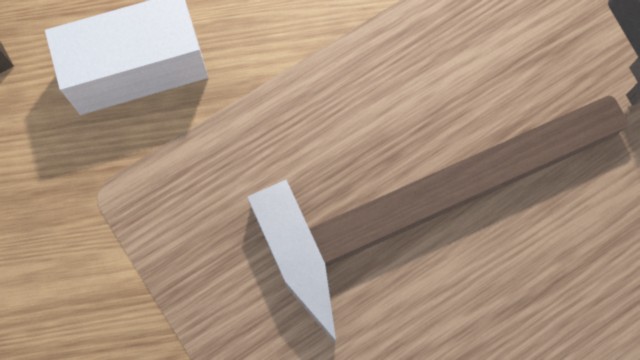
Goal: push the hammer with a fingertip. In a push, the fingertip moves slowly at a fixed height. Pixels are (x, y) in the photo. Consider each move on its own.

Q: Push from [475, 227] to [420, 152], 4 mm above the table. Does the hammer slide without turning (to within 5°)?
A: No

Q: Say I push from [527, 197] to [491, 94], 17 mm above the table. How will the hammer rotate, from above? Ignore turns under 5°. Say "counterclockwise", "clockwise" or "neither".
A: counterclockwise

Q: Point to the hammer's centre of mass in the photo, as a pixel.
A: [316, 242]

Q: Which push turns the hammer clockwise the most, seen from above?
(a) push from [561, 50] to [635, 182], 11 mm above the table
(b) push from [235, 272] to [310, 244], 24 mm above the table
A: (a)

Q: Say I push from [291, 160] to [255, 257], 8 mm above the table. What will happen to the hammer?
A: It slides, and turns counterclockwise by about 40° (seen from above).

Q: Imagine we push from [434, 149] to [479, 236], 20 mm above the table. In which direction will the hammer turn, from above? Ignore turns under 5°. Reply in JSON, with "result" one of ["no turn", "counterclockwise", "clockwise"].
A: {"result": "clockwise"}

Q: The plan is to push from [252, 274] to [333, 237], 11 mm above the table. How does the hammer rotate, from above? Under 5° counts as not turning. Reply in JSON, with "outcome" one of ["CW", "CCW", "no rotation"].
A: {"outcome": "no rotation"}

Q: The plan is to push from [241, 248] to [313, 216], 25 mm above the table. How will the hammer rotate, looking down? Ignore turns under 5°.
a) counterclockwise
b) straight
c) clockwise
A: c
